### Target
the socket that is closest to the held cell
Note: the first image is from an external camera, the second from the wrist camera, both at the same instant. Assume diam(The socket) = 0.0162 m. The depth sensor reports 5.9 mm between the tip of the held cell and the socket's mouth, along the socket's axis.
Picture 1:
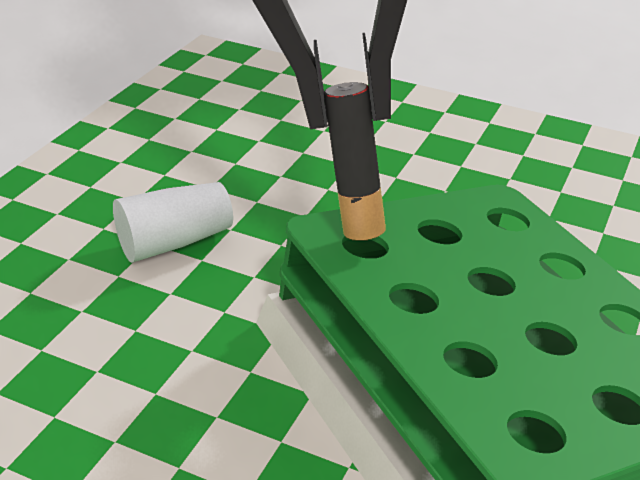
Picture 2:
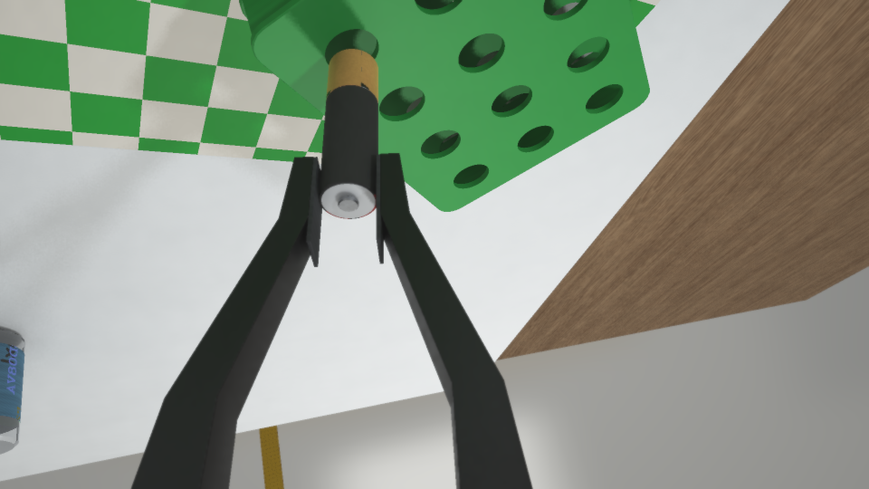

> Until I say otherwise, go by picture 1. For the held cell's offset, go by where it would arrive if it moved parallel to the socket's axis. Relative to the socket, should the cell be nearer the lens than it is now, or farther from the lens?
Farther
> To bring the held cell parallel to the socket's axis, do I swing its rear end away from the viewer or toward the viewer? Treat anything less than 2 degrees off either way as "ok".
toward
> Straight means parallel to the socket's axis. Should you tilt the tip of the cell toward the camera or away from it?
away
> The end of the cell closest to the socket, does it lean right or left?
It leans right.
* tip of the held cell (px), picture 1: [364, 231]
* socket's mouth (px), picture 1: [365, 245]
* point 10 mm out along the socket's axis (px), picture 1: [370, 220]
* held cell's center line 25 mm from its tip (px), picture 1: [355, 162]
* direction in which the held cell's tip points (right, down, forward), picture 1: [0.14, 0.89, 0.43]
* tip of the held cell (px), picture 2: [353, 69]
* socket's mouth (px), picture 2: [352, 51]
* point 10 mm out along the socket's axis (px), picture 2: [361, 75]
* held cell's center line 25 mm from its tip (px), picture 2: [351, 129]
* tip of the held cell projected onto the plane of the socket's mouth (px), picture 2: [348, 54]
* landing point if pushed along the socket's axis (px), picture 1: [361, 245]
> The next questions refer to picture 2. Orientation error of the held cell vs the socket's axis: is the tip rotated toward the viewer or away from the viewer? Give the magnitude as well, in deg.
away, 9.9 degrees
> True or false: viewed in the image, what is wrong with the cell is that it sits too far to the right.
False
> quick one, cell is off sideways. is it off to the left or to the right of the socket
to the left
